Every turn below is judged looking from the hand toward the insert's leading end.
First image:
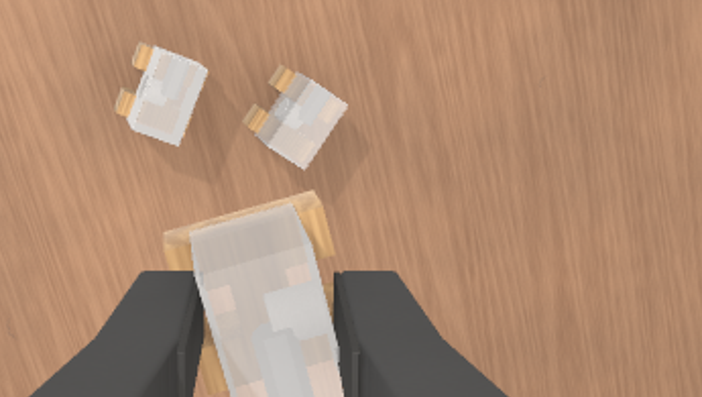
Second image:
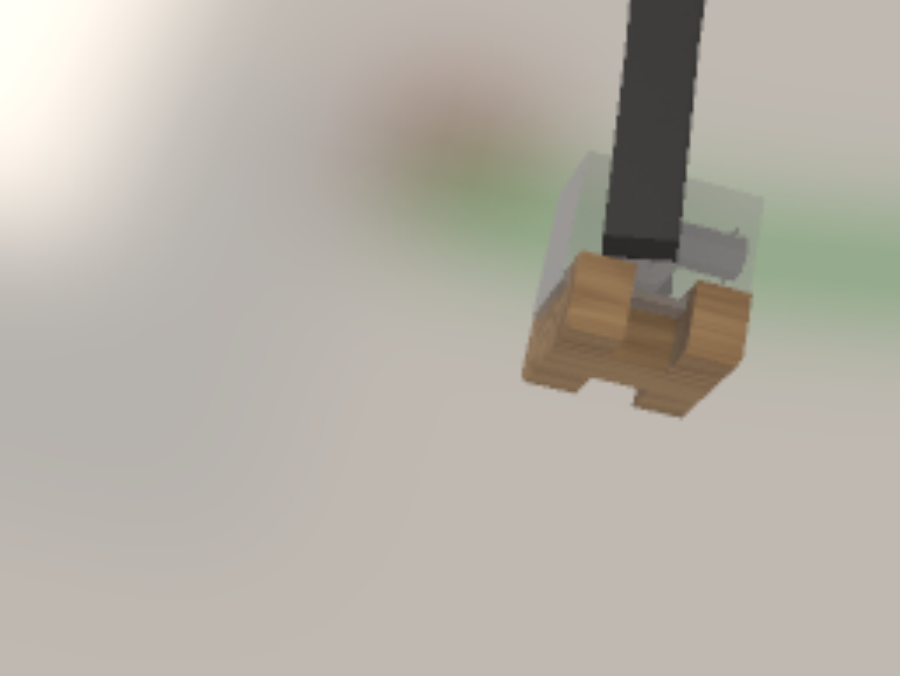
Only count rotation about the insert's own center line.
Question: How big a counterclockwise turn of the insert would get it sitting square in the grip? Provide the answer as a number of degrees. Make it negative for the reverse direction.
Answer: -15
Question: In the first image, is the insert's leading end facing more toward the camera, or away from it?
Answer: Away
